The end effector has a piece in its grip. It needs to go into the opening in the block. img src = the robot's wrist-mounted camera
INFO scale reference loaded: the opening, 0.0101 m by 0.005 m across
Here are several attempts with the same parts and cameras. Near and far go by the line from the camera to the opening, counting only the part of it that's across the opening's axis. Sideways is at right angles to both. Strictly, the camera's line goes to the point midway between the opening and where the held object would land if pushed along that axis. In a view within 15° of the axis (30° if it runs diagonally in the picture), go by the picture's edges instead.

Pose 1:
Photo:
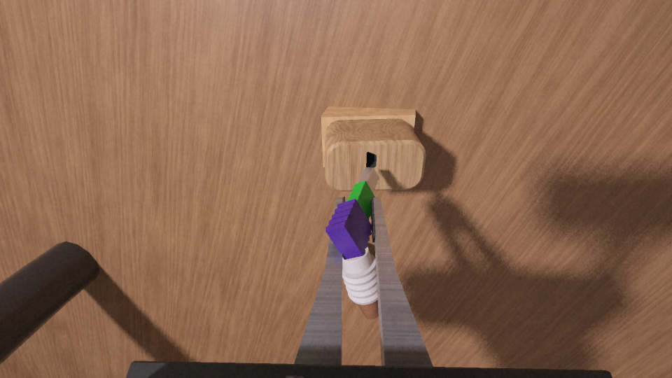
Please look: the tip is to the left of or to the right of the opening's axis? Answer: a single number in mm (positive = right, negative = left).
-1.0

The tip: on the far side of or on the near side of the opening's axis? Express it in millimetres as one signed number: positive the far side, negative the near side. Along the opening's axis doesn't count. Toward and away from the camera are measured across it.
+1.5

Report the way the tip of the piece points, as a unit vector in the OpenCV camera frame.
[0.30, -0.51, 0.81]

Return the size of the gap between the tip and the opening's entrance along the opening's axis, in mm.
10.8

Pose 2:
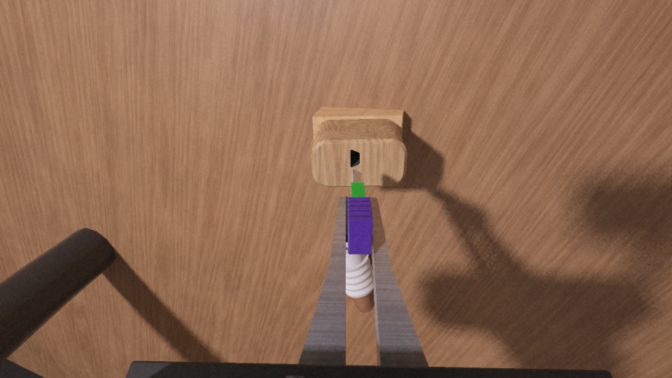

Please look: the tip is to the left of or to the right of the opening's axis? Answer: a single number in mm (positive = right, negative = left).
+0.2

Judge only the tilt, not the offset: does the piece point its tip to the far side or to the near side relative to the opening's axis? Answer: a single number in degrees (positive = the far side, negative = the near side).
+3

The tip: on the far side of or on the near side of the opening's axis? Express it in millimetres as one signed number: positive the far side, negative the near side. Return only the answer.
+1.5

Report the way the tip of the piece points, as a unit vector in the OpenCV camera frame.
[0.03, -0.42, 0.90]

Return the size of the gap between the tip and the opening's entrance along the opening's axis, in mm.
19.4

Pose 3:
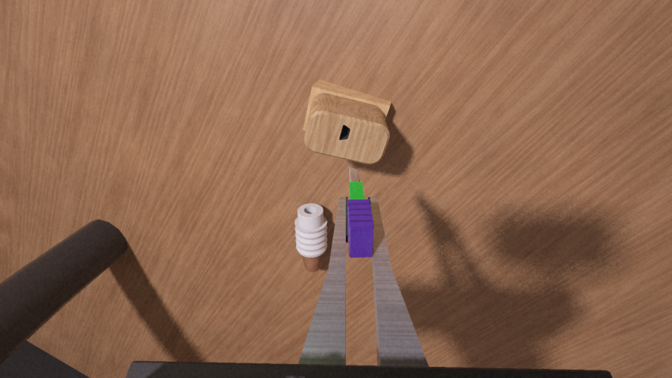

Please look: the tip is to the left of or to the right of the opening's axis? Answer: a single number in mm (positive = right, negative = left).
+3.0

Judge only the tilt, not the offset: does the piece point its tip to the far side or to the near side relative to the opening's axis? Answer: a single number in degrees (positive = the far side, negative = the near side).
+2

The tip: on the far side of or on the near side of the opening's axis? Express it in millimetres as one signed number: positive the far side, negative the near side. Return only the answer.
+1.4

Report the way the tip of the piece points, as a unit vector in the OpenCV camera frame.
[0.00, -0.48, 0.88]

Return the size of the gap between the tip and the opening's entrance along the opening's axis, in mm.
47.6

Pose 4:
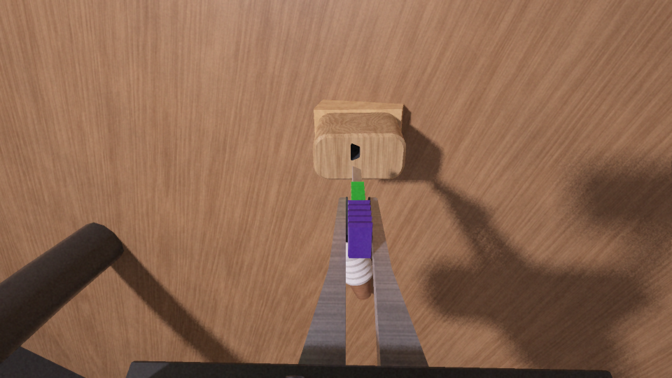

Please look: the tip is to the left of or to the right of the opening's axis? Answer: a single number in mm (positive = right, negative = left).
0.0

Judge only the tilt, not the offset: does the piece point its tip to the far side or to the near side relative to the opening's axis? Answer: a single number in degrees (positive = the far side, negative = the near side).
0

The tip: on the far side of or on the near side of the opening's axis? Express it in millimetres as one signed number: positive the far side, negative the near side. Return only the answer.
0.0

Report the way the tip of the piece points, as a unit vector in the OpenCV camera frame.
[0.03, -0.50, 0.87]

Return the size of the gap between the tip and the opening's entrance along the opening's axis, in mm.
25.2

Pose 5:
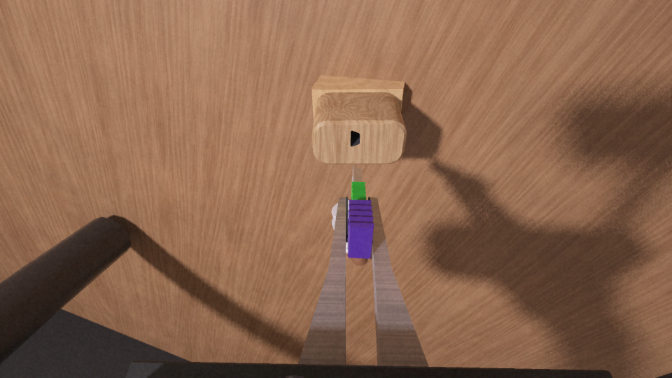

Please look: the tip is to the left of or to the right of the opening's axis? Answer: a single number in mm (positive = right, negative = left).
-0.2

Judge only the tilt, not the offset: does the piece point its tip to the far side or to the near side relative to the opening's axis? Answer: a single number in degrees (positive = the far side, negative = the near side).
+9

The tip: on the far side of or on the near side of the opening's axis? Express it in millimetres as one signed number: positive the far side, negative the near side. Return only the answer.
+2.7

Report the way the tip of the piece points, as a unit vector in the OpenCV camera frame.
[0.03, -0.50, 0.87]

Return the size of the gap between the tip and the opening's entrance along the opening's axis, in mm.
27.6

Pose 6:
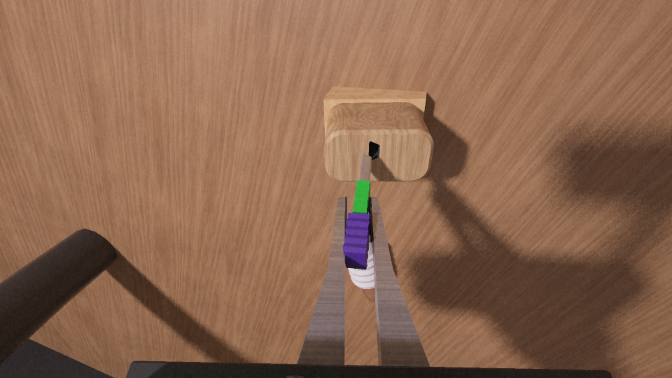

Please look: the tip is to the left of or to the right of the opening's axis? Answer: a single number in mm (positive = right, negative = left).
-3.8

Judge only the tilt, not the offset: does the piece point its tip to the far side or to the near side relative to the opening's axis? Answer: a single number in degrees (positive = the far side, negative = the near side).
-18

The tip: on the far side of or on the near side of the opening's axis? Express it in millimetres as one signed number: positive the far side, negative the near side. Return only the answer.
+2.1

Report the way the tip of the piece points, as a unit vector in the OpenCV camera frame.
[0.15, -0.78, 0.61]

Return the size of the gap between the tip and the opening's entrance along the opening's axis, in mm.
4.2

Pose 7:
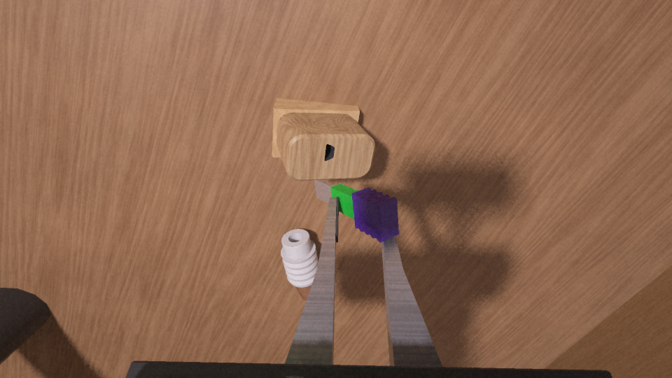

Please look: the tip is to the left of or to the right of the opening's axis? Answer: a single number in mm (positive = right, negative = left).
-13.3

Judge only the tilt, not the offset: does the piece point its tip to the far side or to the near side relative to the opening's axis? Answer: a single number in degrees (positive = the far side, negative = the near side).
+5

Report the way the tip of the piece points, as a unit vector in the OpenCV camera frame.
[-0.54, -0.22, 0.81]

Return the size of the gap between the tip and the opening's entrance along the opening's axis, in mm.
27.0

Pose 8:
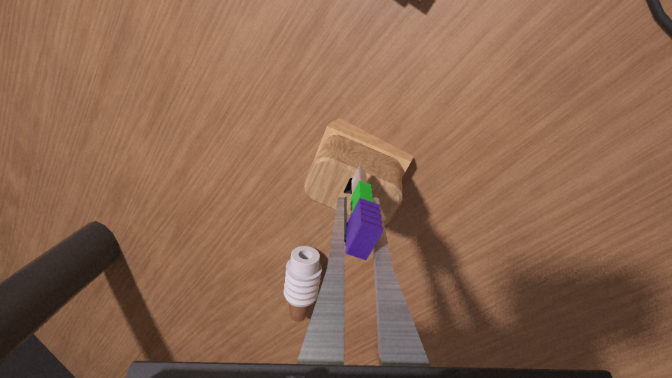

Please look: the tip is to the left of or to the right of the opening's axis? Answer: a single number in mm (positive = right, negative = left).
+2.5

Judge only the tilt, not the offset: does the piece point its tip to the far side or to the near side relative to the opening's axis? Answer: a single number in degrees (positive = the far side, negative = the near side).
-1

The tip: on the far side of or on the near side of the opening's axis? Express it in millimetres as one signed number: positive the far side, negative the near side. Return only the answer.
-12.5

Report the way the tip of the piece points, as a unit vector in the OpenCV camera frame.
[0.03, -0.50, 0.87]

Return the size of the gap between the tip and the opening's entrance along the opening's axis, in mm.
9.1
